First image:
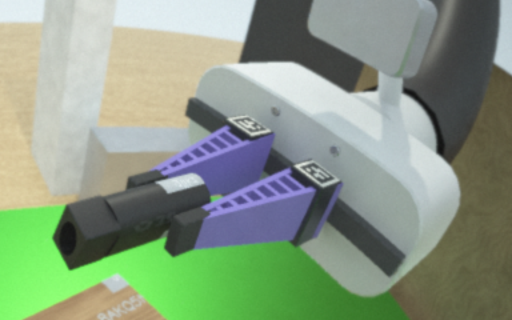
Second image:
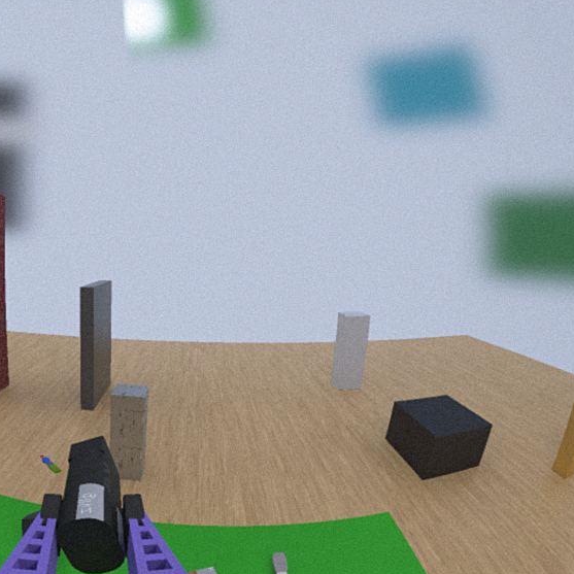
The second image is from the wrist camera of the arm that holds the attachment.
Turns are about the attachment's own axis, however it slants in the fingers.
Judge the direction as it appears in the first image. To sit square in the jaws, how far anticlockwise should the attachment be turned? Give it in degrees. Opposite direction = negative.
19.8
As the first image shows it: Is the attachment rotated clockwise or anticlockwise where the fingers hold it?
Clockwise
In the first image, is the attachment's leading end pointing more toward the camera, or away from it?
Toward
